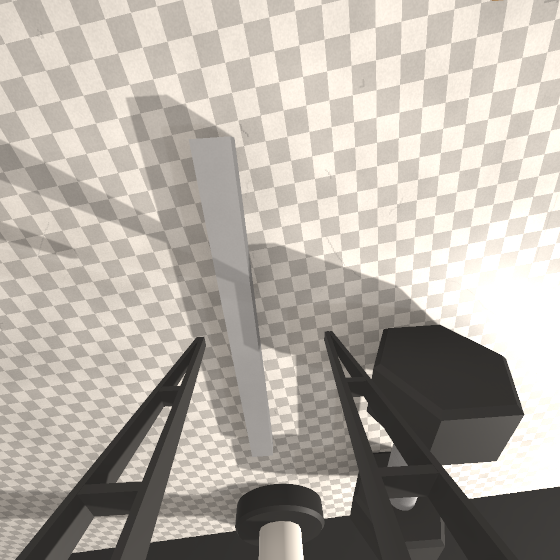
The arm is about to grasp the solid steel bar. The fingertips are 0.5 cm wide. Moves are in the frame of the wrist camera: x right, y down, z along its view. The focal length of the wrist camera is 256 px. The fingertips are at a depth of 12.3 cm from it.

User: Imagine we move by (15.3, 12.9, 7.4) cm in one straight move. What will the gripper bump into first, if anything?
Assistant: The dumbbell

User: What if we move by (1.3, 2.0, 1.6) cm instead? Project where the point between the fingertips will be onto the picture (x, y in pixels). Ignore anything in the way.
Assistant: (291, 369)

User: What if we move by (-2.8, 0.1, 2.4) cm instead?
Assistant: (218, 331)

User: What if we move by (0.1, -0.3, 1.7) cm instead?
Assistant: (268, 324)

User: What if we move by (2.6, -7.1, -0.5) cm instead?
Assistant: (322, 184)

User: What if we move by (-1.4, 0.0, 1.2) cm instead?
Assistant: (239, 333)

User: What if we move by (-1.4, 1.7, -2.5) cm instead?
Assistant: (225, 397)

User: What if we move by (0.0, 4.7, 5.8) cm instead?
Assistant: (269, 385)
